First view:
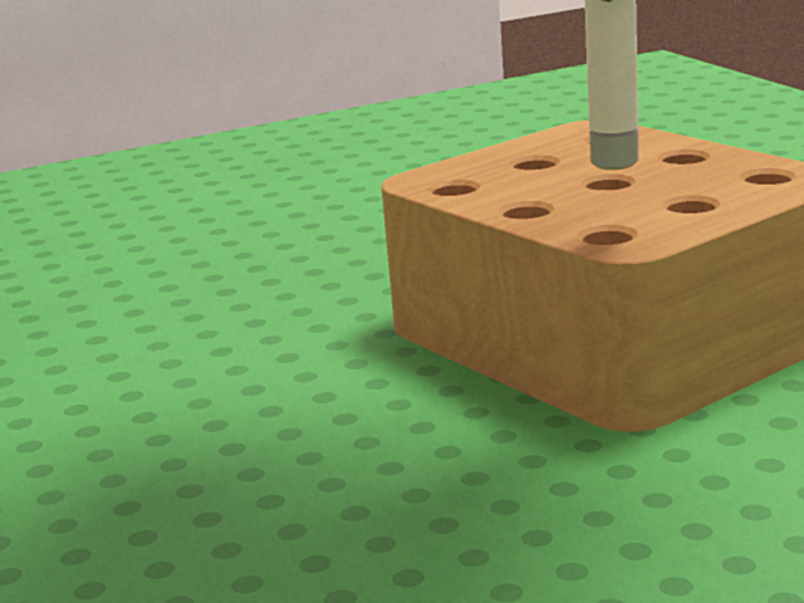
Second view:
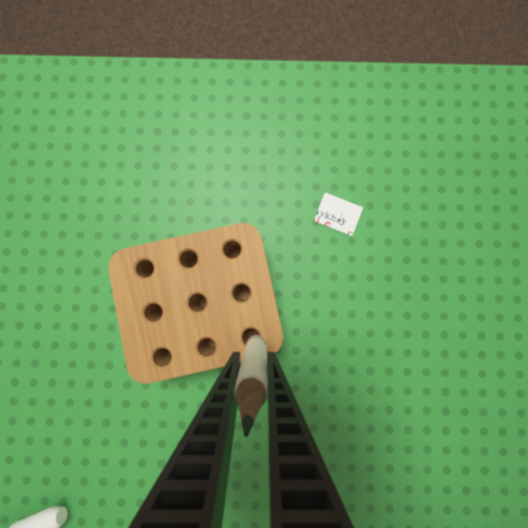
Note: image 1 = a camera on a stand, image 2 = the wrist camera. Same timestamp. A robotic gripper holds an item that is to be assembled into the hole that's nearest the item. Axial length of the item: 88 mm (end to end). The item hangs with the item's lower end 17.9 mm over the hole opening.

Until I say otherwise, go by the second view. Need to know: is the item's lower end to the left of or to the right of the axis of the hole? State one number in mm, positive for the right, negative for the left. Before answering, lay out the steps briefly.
Leading end at (256, 344), hole at (250, 337)
Gap along the axis ≈ 17.9 mm
Pushed straight in, it lands at (257, 337)
Its miss has a component of 6.4 px to the right
Scale that way ≈ 1.61 px/mm
Offset = 6.4 / 1.61 = 4.0 mm
Final answer: +4.0
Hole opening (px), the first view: (607, 234)
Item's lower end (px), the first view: (614, 164)
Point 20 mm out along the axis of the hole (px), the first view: (604, 151)
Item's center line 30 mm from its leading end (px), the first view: (611, 31)
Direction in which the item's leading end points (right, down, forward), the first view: [0.08, 0.92, 0.38]
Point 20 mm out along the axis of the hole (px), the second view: (249, 345)
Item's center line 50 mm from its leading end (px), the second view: (252, 376)
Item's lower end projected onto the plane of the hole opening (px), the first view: (616, 239)
